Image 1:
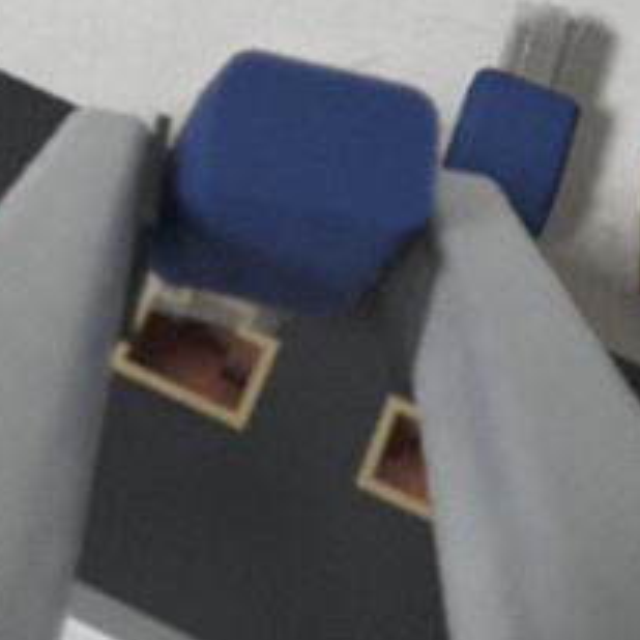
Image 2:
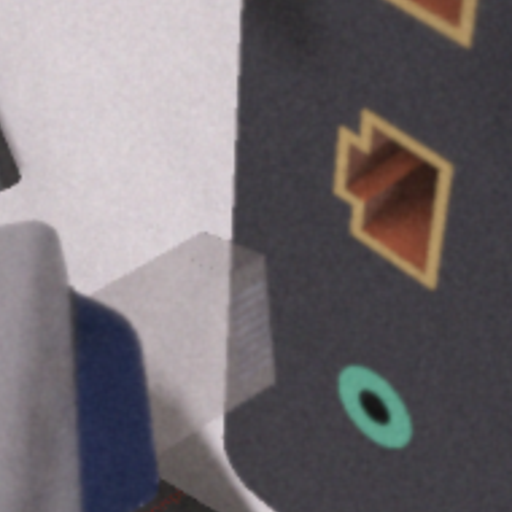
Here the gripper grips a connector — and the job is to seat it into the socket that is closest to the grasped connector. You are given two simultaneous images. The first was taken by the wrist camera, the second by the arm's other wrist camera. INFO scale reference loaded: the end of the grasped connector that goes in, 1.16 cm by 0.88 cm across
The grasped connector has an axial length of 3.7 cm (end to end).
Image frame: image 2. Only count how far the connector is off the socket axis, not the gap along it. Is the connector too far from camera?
Yes

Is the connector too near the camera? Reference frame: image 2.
No

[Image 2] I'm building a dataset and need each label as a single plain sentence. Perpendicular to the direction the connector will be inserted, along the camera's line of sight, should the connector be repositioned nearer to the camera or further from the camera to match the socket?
It should be repositioned nearer to the camera.

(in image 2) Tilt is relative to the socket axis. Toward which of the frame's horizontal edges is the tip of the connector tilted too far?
Toward the bottom edge

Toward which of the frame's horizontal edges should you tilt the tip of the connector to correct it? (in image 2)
Toward the top edge

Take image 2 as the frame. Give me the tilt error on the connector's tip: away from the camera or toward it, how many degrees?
Away from the camera, 6°

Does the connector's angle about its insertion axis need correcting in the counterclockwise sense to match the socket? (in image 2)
No.

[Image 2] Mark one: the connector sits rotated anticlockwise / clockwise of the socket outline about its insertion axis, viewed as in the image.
anticlockwise
